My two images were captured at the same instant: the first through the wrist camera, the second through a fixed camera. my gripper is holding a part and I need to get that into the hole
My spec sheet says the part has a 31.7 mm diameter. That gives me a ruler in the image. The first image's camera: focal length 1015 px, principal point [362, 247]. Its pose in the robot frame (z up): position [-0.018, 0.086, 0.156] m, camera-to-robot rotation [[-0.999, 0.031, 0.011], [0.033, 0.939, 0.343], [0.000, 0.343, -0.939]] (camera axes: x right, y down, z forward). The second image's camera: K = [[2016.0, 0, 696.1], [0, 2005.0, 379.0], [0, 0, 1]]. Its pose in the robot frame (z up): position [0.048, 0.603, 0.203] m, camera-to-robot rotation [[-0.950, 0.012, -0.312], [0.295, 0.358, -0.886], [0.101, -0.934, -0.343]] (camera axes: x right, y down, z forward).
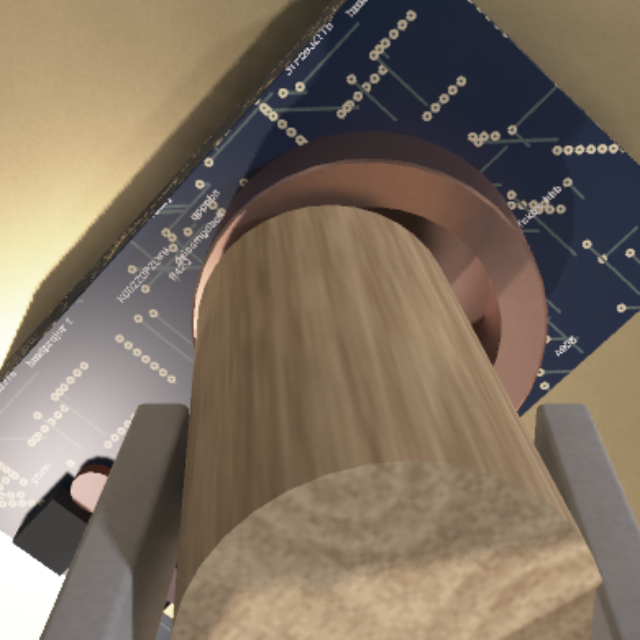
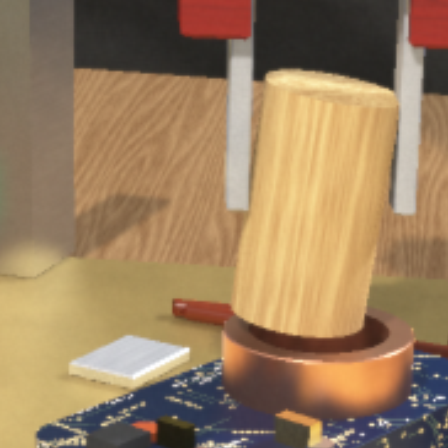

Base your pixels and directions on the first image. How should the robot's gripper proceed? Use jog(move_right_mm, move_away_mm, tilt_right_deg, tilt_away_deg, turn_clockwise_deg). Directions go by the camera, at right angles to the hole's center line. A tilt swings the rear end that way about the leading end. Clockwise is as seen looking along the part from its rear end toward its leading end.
jog(5.4, 2.0, -7, 0, 0)

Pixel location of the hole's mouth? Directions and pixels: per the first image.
[369, 331]

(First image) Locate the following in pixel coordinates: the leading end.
[326, 327]

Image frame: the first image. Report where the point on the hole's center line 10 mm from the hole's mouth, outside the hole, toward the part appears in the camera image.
[369, 367]

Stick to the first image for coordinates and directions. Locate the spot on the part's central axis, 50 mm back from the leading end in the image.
[381, 594]

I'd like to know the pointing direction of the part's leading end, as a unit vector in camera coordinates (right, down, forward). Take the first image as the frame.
[-0.12, -0.34, 0.93]

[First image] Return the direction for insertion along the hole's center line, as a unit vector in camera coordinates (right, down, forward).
[0.00, -0.34, 0.94]

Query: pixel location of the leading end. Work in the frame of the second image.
[297, 313]

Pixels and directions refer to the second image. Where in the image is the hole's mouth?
[319, 329]

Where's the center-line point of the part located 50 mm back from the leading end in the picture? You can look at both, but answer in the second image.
[329, 114]

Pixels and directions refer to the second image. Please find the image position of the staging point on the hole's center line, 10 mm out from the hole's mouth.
[321, 290]

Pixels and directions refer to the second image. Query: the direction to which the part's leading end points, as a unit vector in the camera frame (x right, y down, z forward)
[-0.21, 0.93, 0.31]

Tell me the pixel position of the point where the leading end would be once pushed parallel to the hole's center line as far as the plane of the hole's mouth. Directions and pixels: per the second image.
[296, 326]

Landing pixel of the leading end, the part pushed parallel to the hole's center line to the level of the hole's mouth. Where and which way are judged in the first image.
[327, 316]
